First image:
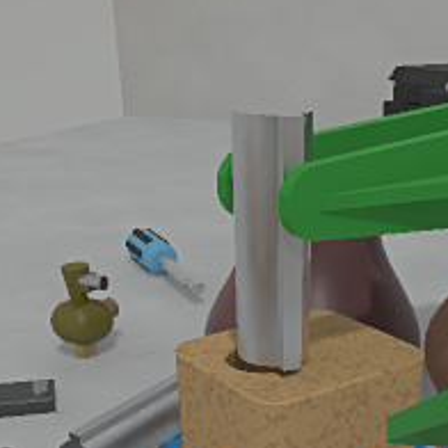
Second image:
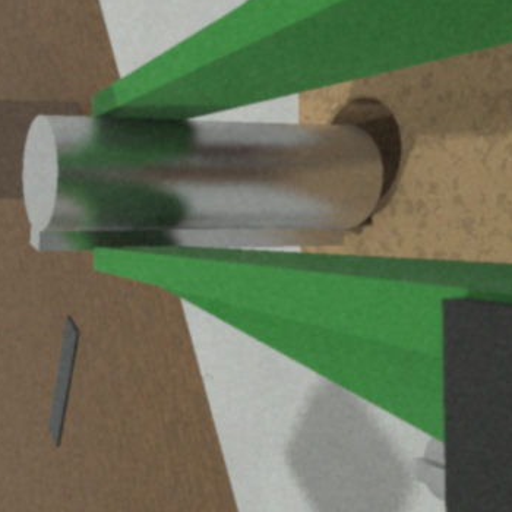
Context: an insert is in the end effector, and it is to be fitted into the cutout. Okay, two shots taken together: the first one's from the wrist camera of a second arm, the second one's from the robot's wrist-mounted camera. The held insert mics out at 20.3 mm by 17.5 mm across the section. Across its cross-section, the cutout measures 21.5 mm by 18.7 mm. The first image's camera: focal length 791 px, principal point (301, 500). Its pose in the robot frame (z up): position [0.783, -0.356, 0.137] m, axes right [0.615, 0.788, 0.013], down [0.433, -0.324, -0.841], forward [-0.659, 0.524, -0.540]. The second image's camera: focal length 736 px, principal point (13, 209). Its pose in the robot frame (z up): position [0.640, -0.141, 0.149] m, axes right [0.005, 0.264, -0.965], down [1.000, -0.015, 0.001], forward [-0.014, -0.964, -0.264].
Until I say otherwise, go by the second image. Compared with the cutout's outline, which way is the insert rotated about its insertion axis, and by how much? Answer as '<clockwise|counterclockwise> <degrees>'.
clockwise 14

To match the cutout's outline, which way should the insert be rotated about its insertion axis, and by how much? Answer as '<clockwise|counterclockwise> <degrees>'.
counterclockwise 14

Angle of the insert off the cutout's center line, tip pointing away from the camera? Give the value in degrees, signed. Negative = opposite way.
0

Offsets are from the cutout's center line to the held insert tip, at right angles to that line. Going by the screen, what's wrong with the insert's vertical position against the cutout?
It's low

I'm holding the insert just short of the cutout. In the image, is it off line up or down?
down

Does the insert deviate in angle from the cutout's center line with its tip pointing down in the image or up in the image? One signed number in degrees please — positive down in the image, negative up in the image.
0

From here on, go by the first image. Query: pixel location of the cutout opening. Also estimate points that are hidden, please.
(263, 357)

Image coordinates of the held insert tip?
(273, 352)

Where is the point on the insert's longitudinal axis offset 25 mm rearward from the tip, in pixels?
(272, 250)

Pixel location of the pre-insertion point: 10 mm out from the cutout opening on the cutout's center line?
(262, 319)

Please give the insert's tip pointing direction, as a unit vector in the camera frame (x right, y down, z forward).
[-0.01, 0.84, 0.54]

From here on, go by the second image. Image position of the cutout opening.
(357, 152)

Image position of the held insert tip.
(344, 176)

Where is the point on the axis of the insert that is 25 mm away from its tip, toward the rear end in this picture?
(213, 175)

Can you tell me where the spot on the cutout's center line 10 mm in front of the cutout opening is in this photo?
(307, 151)

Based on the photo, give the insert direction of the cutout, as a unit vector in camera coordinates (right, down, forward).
[0.96, 0.00, 0.26]

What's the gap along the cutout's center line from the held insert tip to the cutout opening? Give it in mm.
2.7 mm

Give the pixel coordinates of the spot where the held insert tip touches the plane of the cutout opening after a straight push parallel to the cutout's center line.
(357, 176)

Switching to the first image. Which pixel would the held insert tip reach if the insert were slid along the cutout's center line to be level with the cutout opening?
(273, 362)
